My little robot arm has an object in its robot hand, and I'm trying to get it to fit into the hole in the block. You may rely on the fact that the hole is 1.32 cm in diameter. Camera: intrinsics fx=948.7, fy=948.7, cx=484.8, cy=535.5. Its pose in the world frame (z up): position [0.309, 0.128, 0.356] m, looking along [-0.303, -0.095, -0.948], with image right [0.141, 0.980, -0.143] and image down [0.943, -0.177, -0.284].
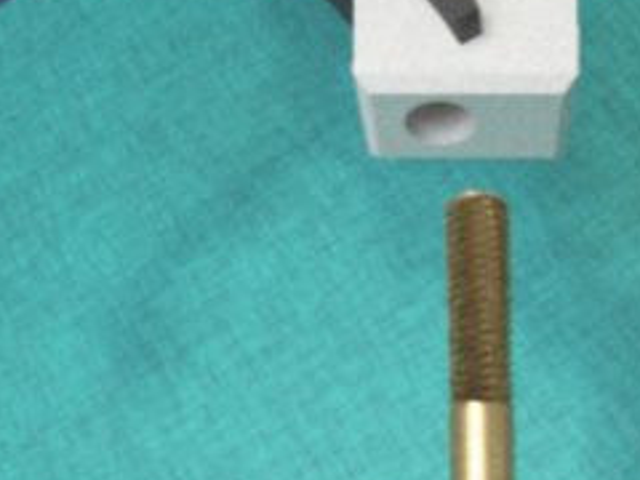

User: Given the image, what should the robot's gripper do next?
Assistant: Tilt the object's back end 3° closer to the camera, pivoting on its tip. Shift the object 6.7 mm left and 2.0 mm farther from the camera. Then push it straight in.
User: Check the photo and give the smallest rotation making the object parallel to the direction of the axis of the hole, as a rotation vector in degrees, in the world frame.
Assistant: [-1, -3, 0]
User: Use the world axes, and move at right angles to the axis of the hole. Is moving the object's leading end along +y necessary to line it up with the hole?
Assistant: no
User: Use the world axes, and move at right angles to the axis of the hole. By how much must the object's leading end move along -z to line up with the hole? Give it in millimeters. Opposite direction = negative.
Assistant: 0.8
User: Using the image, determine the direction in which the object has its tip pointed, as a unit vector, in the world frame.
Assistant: [-0.97, 0.15, 0.19]
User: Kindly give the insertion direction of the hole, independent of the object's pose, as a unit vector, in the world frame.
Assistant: [-0.98, 0.15, 0.13]
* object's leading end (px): (477, 206)
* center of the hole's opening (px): (440, 123)
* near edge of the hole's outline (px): (439, 101)
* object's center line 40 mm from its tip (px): (481, 427)
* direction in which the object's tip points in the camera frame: [-0.02, -0.99, 0.10]
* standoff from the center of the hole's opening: 17.2 mm
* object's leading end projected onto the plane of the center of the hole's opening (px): (477, 117)
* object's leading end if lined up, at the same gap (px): (440, 211)
